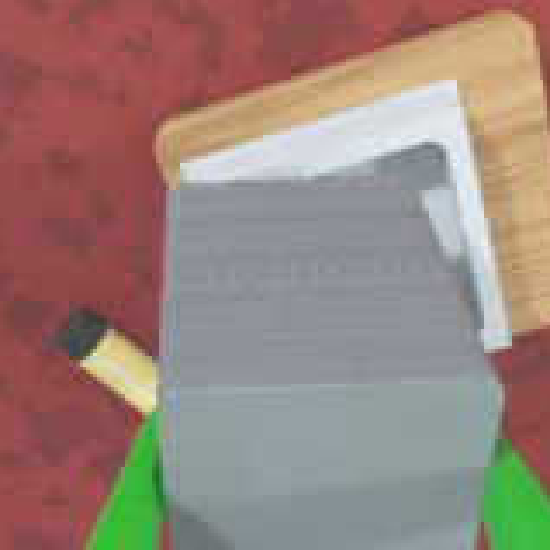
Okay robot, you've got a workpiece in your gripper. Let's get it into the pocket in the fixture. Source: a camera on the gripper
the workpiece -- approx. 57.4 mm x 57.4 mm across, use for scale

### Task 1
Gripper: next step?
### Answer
Swing the workpiece's back end 6° nearer to the camera, pivoting on its leading end. Twist it 17° anticlockwise, as seen from its back end. Move the workpiece 16.8 mm to the right and 8.5 mm further from the camera. Then slide it straight in.
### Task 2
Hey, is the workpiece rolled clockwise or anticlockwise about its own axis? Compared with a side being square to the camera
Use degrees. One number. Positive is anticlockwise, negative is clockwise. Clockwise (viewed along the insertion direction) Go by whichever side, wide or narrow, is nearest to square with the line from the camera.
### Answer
-8
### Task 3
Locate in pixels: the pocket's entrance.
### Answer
x=356, y=273
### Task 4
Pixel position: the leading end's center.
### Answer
x=290, y=283
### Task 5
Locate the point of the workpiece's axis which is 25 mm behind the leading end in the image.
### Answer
x=300, y=344
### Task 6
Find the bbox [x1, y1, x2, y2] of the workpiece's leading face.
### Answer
[165, 172, 417, 378]
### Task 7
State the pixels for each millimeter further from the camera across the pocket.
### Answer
3.4
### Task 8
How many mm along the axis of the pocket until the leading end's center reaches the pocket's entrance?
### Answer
15.4 mm
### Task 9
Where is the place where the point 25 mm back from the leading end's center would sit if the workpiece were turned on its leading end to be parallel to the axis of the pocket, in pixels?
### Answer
x=295, y=335
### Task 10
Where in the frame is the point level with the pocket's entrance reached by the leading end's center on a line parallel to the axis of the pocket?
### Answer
x=288, y=255
